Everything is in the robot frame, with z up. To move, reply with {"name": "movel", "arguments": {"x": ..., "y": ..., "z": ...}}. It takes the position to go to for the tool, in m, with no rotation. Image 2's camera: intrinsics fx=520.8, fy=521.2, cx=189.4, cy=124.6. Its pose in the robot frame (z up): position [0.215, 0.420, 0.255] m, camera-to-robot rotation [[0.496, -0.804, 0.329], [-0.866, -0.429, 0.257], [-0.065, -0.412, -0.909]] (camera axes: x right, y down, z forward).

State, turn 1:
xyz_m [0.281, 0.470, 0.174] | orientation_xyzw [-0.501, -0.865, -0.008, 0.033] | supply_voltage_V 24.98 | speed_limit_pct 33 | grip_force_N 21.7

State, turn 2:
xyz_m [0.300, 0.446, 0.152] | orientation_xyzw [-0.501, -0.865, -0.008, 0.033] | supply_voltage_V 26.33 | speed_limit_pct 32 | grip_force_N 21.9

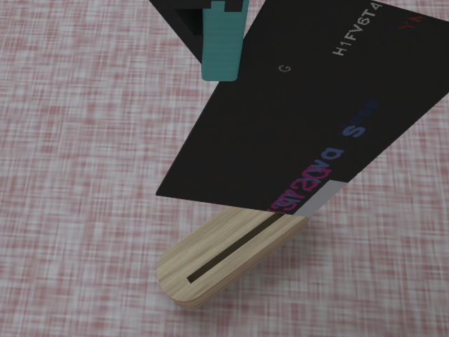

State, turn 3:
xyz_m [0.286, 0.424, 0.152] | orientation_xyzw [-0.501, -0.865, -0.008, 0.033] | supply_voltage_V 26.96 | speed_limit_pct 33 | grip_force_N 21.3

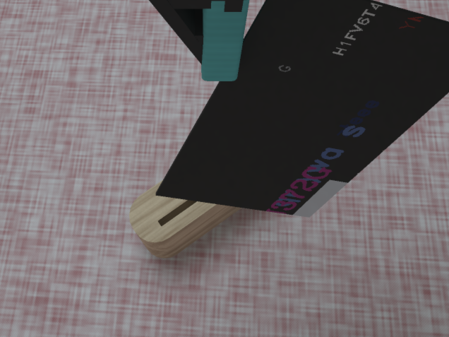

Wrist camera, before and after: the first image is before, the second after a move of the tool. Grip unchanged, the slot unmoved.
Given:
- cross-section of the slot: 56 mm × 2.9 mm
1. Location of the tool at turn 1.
[0.281, 0.470, 0.174]
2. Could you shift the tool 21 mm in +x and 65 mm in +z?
{"name": "movel", "arguments": {"x": 0.307, "y": 0.424, "z": 0.217}}
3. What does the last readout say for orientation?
[-0.501, -0.865, -0.008, 0.033]
